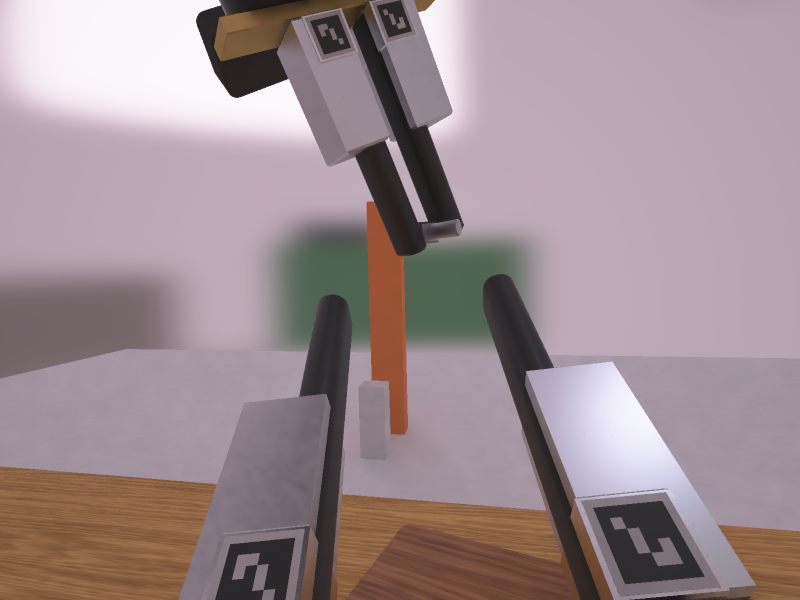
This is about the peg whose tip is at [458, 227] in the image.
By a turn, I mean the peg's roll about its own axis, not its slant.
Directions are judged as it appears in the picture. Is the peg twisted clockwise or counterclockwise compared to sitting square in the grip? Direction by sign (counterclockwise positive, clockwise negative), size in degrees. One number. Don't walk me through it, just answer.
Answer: -19.1
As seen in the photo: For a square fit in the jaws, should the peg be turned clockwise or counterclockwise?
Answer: Counterclockwise
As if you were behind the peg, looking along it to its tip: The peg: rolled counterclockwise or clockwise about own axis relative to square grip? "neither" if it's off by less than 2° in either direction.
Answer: Counterclockwise
